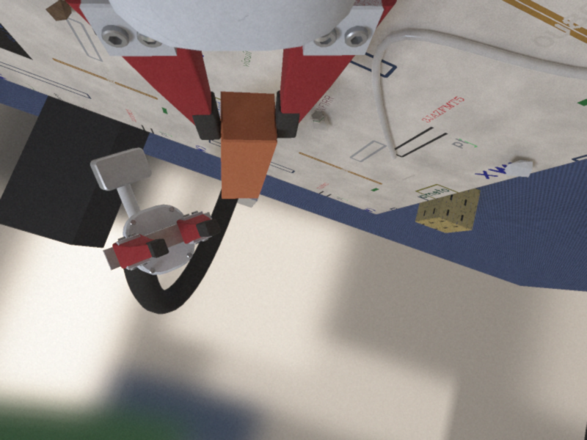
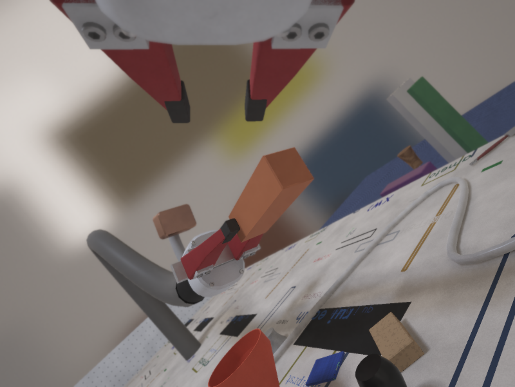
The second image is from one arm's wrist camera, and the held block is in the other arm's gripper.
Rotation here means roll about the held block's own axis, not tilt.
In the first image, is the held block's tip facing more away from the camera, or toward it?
away
